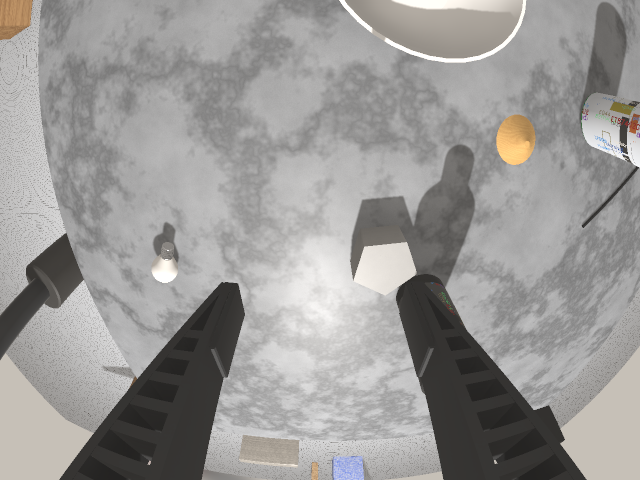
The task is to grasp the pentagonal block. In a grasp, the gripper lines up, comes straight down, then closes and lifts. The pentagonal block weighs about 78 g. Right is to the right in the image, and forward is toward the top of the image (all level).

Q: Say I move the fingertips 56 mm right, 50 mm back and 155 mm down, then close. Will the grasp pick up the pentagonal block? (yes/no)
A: yes

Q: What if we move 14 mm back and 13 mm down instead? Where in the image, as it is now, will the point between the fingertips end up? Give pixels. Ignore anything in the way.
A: (321, 305)

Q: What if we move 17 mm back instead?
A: (321, 330)

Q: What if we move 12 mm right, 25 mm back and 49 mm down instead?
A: (342, 276)

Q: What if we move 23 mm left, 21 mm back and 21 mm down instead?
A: (274, 303)

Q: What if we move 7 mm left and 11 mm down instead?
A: (303, 282)

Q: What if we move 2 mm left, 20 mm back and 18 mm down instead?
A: (318, 306)

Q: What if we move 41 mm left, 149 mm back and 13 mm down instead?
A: (269, 426)

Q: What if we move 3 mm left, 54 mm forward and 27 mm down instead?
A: (315, 139)
